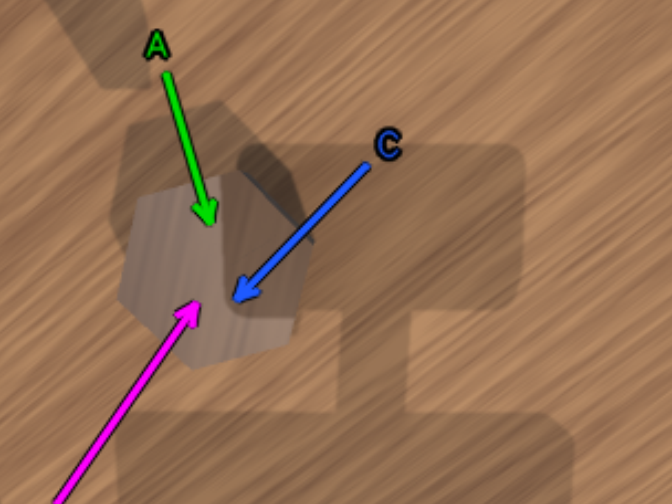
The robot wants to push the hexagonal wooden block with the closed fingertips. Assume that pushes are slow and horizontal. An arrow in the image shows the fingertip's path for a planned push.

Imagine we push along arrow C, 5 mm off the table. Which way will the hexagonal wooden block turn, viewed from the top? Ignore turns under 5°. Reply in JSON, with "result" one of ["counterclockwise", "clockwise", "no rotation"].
{"result": "clockwise"}
